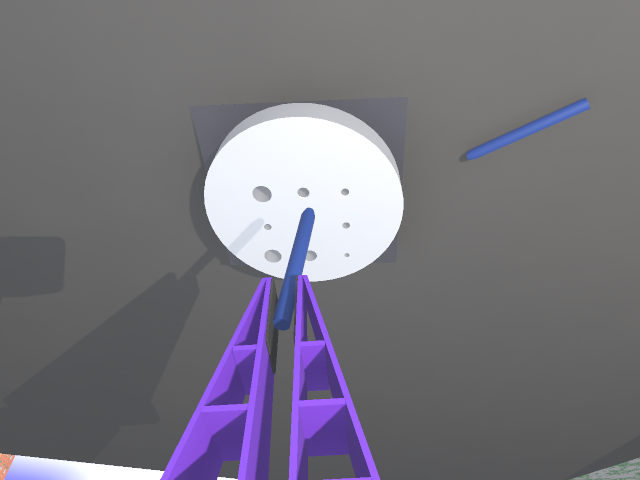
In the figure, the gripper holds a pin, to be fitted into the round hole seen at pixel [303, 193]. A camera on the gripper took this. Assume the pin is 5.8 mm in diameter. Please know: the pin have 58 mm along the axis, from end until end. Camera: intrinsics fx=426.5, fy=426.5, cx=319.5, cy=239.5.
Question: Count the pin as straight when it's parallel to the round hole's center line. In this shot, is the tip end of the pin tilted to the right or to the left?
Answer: It's tilted to the right.
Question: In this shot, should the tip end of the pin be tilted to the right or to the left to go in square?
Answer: It should be tilted to the left.
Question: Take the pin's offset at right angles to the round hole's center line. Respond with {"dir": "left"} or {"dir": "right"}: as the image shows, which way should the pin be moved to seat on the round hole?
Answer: {"dir": "left"}
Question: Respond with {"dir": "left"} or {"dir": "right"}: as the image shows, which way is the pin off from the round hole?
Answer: {"dir": "right"}
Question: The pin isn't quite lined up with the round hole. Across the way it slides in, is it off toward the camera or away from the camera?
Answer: toward
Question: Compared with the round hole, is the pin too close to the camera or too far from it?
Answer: Too close
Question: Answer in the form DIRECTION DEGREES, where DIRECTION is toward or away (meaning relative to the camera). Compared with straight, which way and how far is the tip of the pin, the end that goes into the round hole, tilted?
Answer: toward 2.8
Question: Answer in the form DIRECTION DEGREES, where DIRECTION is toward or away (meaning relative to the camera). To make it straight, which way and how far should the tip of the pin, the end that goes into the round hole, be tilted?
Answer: away 2.8
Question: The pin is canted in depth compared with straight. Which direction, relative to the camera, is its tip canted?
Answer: Toward the camera
